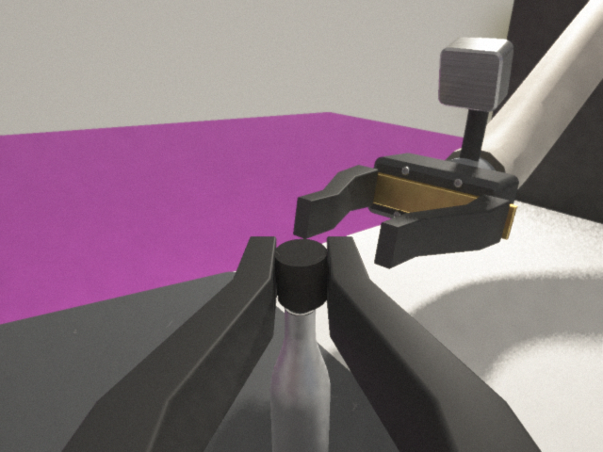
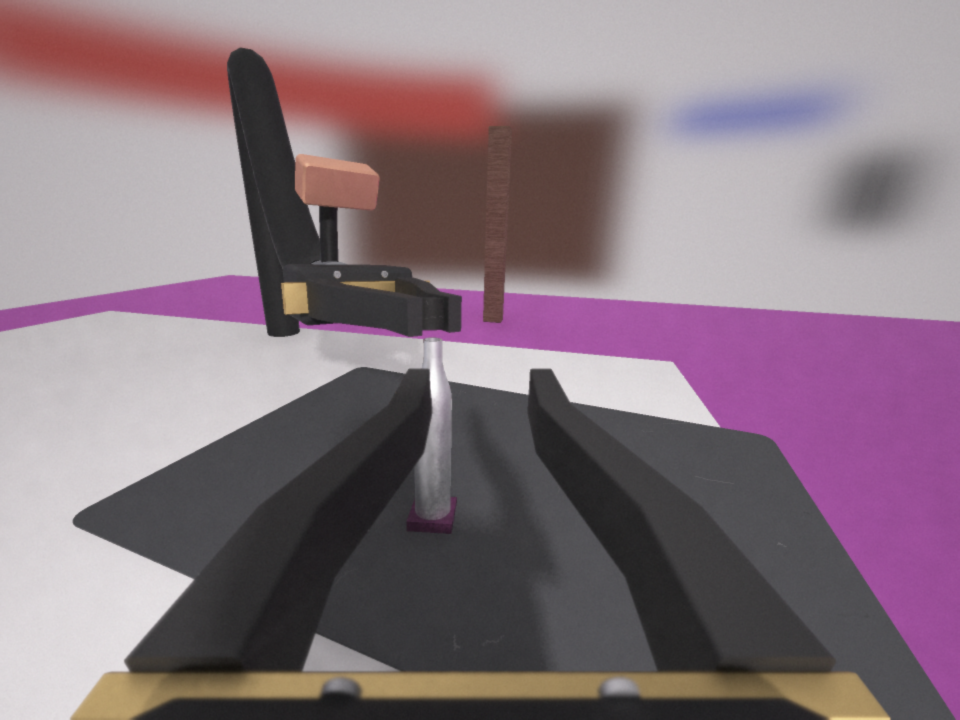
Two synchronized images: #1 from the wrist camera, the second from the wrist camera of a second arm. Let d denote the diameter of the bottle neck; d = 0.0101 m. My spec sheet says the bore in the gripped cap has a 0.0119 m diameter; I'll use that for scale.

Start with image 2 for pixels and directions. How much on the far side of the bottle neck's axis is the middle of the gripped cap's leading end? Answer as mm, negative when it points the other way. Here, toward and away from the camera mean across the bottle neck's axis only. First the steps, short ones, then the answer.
Image 2: leading end at [429, 328], bottle neck at [432, 339]
Image 1: leading end at [302, 296], bottle neck at [300, 306]
Let g be the gap along the axis, d the offset away from image 2's camera, and s the offset to the right in image 2
s ≈ -1.9 mm
In image 2 it looks 5.6 mm out along the axis: 0.98 g + 0.21 d = 5.6
In image 1 it looks 2.9 mm out along the axis: 0.83 g - 0.49 d + 0.28 s = 2.9
Solving: g = 5.3 mm, d = 2.0 mm
Answer: 2.0

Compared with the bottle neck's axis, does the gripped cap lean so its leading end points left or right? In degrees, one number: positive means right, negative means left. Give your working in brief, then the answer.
Leading end at [429, 328]
10 mm back along its center line: [428, 309]
If it were straight, that would be at [429, 310]
The difference has a component of 0.1 px left
At about 1.92 px/mm, that's 0.1 / 1.92 = 0.1 mm
Its tail end leans asin(0.1 / 10) = 1° that way, so its leading end points right
Answer: 1

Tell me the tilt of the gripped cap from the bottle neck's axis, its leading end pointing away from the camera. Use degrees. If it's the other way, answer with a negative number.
-4

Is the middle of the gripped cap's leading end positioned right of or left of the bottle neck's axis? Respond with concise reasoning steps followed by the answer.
Leading end at [429, 328], bottle neck at [432, 339]
Gap along the axis ≈ 5.3 mm
Pushed straight on, it lands at [429, 338]
Its miss has a component of 3.7 px left
Scale that way ≈ 1.9 px/mm
Offset = 3.7 / 1.9 = 1.9 mm
Answer: Left
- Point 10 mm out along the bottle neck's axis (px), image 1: [300, 279]
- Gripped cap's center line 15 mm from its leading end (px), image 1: [300, 255]
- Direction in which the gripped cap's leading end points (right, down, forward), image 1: [0.03, 0.88, 0.48]
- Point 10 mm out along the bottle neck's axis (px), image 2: [432, 320]
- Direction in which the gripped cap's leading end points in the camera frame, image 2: [-0.02, 0.98, 0.19]
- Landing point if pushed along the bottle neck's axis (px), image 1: [302, 311]

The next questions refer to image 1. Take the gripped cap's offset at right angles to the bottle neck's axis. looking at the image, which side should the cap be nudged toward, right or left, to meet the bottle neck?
left

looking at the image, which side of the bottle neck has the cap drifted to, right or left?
right

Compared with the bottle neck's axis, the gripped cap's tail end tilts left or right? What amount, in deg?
Left, 2 degrees

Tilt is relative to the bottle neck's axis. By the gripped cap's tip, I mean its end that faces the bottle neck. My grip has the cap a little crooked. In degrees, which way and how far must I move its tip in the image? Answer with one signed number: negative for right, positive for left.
2°
